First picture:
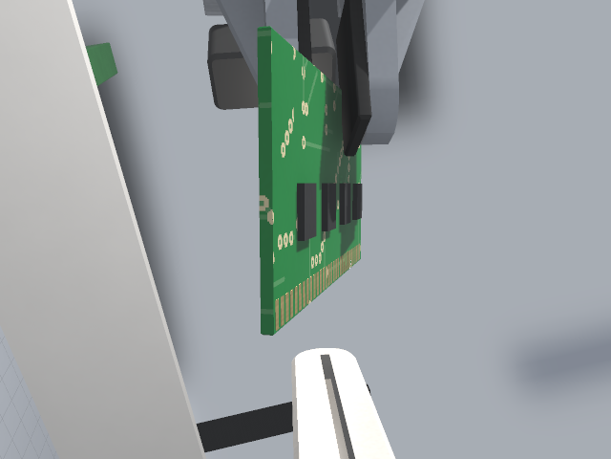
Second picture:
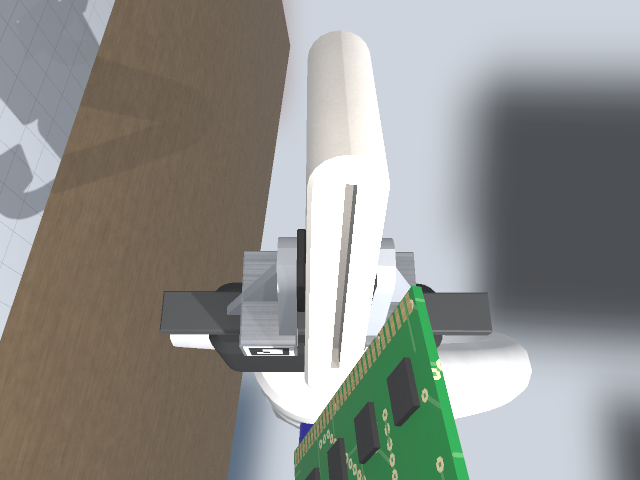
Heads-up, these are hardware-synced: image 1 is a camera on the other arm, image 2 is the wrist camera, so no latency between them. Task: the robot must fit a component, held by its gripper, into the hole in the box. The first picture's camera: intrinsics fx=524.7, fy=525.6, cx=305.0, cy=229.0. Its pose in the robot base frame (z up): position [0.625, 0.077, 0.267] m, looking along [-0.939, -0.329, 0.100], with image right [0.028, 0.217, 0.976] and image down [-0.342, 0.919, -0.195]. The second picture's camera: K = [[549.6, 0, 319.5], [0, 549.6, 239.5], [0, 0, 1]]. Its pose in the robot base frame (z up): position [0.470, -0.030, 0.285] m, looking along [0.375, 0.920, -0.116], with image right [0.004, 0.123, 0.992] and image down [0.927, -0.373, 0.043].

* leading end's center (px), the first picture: (327, 285)
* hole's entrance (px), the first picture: (337, 412)
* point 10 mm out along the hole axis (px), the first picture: (334, 357)
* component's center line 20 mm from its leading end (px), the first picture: (327, 168)
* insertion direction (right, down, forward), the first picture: [0.06, 0.99, 0.08]
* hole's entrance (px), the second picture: (341, 293)
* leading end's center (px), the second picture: (344, 385)
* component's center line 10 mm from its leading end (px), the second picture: (350, 435)
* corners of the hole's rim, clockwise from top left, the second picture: (345, 186), (357, 186), (339, 366), (330, 366)
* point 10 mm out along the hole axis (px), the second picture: (343, 331)
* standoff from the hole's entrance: 23 mm
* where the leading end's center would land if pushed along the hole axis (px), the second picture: (339, 291)
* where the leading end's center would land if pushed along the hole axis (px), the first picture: (334, 411)
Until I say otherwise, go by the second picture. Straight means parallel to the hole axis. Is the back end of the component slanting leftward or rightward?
It slants rightward.
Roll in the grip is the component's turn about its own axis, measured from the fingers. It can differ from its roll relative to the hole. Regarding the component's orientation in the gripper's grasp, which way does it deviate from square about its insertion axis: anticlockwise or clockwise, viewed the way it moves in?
Clockwise
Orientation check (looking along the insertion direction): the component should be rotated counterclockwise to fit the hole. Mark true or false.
True
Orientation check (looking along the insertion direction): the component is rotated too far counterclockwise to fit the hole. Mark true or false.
False
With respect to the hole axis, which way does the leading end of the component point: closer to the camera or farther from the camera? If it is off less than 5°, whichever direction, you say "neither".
neither
